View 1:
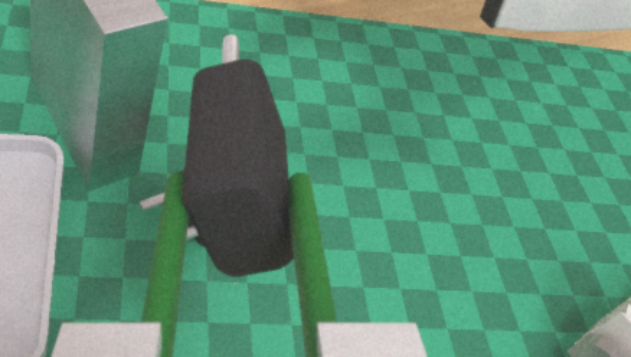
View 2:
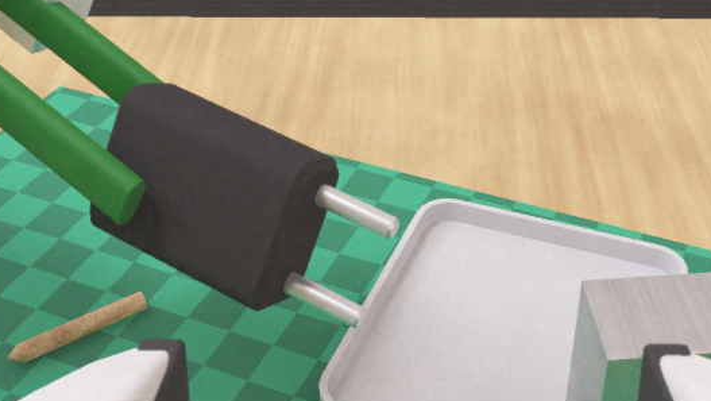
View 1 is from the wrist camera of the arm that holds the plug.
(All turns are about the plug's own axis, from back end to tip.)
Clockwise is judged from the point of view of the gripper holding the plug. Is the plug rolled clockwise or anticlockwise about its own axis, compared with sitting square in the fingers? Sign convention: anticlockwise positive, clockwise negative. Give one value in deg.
17
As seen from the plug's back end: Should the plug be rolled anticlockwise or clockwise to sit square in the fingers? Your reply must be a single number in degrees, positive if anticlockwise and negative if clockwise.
-17
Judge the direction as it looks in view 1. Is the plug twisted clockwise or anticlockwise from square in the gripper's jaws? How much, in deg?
Anticlockwise, 17 deg
